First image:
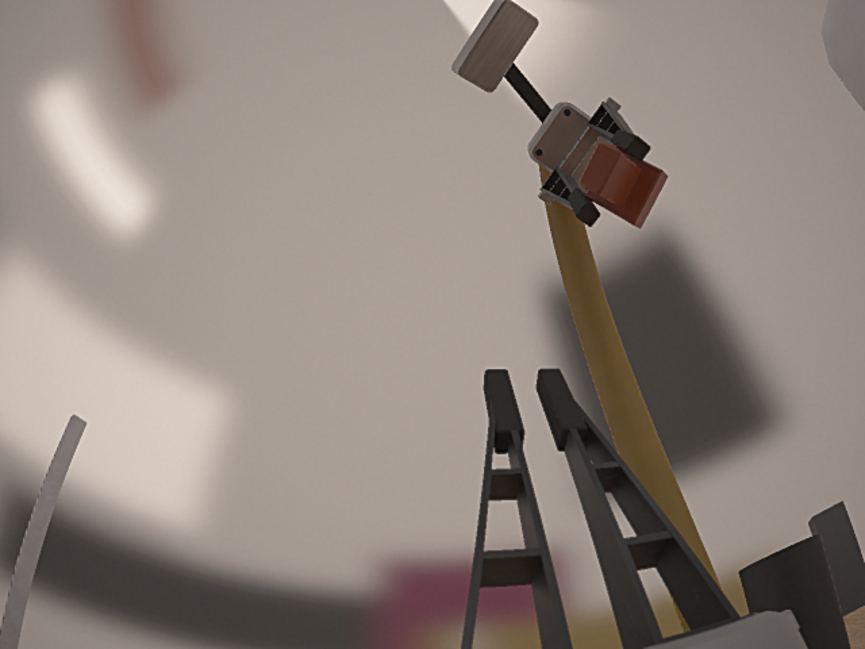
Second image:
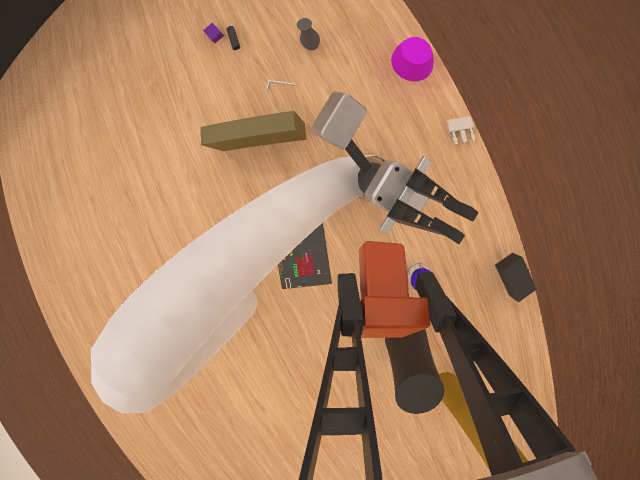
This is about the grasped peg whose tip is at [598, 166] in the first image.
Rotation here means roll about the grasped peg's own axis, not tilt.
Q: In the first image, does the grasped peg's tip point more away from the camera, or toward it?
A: Toward
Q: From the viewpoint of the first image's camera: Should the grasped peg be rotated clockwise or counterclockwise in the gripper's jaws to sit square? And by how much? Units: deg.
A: Clockwise, 10°
